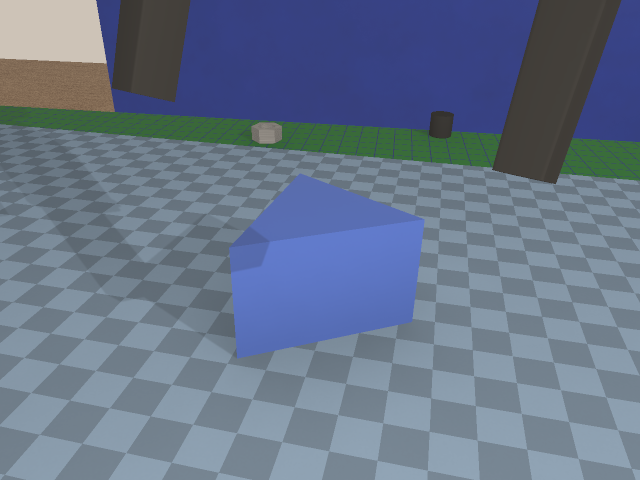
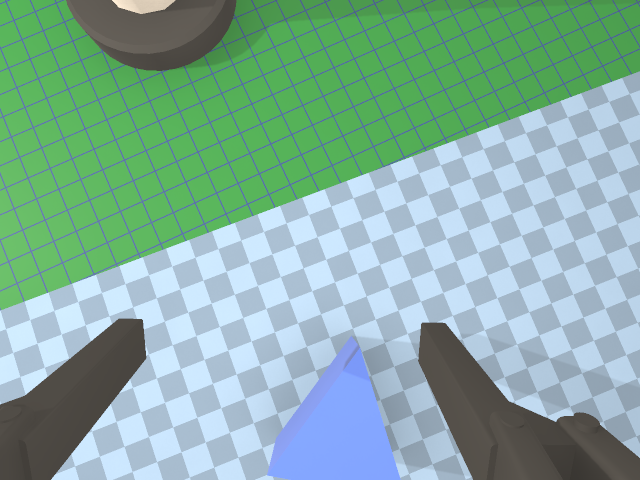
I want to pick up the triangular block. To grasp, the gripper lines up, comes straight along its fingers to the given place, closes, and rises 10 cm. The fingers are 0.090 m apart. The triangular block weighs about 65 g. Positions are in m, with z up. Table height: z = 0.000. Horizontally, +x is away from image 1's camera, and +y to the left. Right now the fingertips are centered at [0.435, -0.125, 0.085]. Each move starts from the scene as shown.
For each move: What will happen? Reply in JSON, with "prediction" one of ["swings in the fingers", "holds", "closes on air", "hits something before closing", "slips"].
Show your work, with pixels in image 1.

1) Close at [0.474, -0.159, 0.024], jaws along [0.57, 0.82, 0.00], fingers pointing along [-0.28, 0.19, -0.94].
Open fingertips: [292, 237] and [536, 321]
Their height above the table: 0.024 m
Way in: a finger hits the triangular block at [298, 179].
Answer: {"prediction": "hits something before closing"}

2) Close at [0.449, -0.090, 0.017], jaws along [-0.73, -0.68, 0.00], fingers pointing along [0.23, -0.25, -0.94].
Open fingertips: [115, 275] and [274, 420]
Their height above the table: 0.017 m
Way in: clear.
Between the pads: nothing. They close 0.012 m to the side of it.
Answer: {"prediction": "closes on air"}
